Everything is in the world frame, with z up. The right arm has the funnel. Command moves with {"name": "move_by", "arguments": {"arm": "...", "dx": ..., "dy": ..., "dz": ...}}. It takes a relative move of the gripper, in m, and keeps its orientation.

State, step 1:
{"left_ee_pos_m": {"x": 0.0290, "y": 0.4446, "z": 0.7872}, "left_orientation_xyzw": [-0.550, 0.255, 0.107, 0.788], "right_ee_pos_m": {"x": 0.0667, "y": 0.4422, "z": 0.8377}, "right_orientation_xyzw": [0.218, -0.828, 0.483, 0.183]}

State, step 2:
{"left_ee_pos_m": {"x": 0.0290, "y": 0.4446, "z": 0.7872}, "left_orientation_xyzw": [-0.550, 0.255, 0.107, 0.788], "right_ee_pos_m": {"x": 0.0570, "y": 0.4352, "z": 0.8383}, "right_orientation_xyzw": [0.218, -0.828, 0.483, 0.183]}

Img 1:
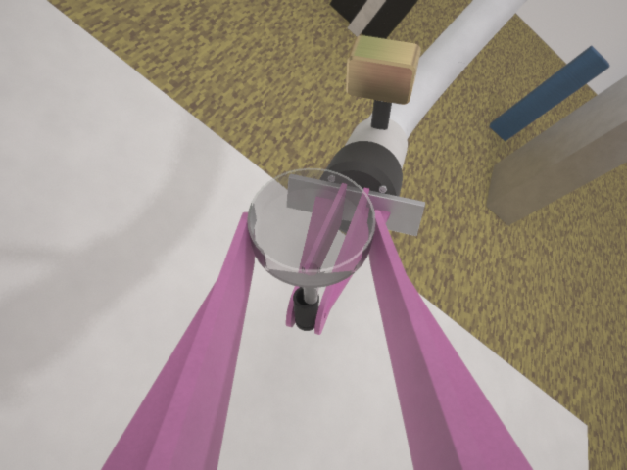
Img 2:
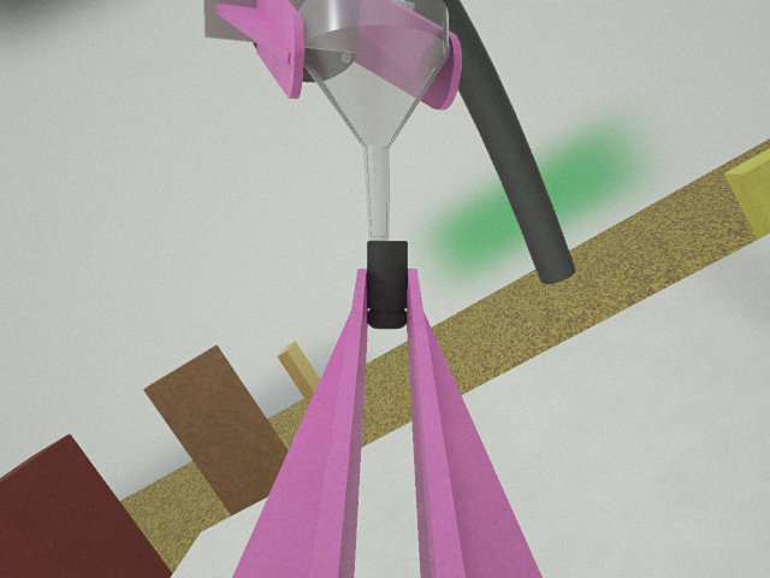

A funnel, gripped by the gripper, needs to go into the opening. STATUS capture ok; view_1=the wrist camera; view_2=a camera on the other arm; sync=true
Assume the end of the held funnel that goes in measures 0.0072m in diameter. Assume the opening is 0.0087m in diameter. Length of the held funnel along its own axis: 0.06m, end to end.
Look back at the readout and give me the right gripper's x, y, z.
{"x": 0.0570, "y": 0.4352, "z": 0.8383}
